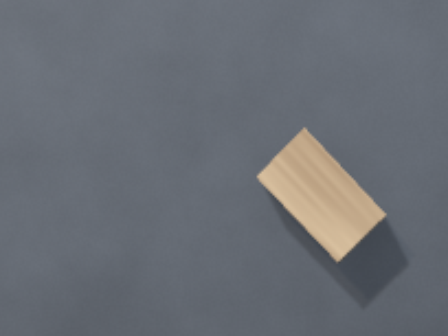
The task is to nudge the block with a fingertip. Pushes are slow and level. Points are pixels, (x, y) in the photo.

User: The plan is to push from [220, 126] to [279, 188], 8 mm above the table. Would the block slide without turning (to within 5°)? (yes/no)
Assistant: no
